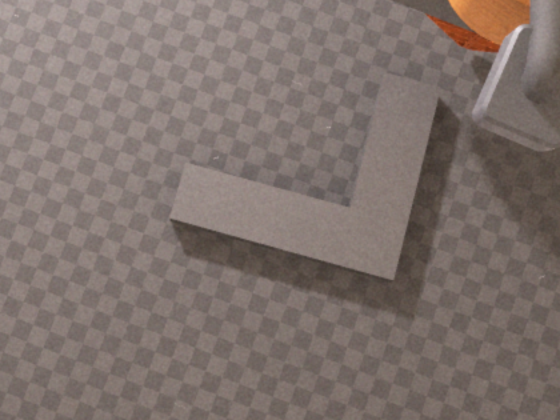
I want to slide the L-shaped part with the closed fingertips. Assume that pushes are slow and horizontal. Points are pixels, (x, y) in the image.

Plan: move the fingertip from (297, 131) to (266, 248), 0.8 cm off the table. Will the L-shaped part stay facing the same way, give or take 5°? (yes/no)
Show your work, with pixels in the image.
In the image, it goes mostly down.
The center of mass is at (328, 193).
The push's line passes left of the center of mass.
Pushing down, left of the center of mass, turns it counterclockwise.
Answer: no
